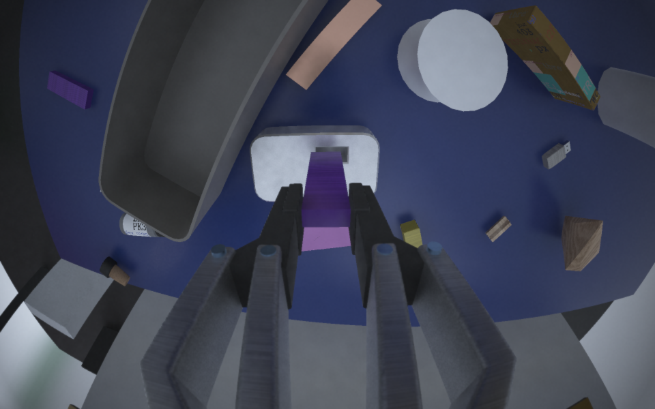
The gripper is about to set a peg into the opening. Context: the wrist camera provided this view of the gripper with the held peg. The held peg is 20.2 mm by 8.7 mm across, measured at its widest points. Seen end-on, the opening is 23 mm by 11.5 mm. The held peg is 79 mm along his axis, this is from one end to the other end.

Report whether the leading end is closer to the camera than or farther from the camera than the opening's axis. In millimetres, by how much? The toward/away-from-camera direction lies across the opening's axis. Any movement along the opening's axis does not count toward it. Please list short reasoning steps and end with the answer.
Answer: Leading end at [325, 157], opening at [331, 155]
Gap along the axis ≈ 10.0 mm
Pushed straight in, it lands at [325, 153]
Its miss has a component of 2.0 px closer to the camera
Scale that way ≈ 1.32 px/mm
Offset = 2.0 / 1.32 = 1.5 mm
Answer: closer, 1.5 mm
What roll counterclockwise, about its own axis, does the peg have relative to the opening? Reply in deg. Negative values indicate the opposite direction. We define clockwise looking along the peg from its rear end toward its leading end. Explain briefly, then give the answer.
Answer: Across its leading end, its midline runs from [311, 158] to [340, 157]
Matched to the opening, that would run from [311, 158] to [340, 157]
So it's rolled about 0°
Answer: 0
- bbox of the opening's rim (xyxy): [315, 147, 347, 162]
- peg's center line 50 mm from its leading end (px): [326, 188]
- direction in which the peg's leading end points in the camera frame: [-0.01, -0.47, 0.88]
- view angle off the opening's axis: 18°
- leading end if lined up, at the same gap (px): [331, 159]
